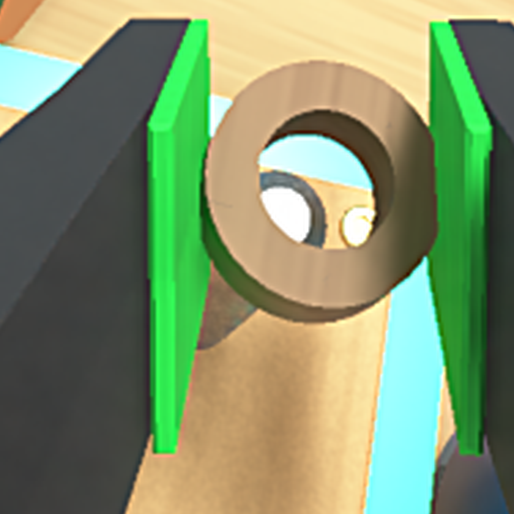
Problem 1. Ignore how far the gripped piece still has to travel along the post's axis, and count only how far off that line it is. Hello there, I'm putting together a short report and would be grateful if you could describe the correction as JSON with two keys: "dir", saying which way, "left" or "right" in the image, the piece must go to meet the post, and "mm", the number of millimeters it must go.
{"dir": "left", "mm": 2}
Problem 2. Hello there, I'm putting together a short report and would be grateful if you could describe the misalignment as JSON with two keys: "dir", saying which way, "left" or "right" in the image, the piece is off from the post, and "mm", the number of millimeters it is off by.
{"dir": "right", "mm": 2}
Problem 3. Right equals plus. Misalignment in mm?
2 mm
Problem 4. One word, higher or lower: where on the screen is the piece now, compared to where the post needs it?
higher
